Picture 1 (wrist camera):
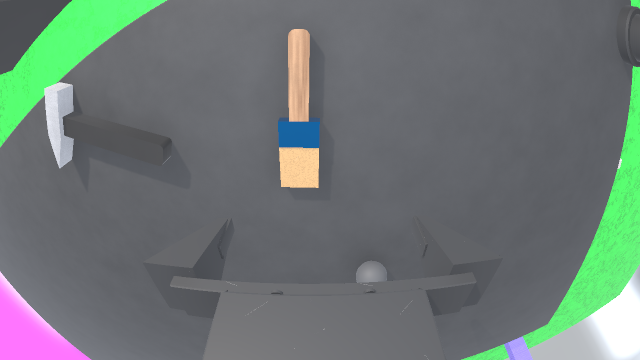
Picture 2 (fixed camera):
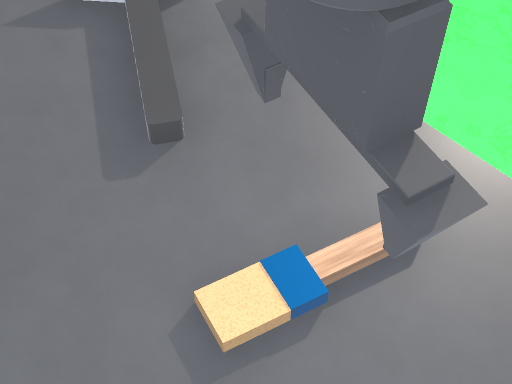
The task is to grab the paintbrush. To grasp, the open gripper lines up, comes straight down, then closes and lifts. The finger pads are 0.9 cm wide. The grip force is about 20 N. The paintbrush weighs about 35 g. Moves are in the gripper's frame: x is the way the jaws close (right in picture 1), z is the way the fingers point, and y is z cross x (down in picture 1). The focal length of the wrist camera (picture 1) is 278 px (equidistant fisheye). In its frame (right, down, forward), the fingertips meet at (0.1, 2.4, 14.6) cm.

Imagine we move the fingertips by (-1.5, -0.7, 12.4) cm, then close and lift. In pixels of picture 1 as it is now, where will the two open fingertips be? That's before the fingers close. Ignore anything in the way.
(252, 133) and (358, 130)

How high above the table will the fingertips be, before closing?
1.7 cm

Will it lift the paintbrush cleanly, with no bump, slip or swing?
No
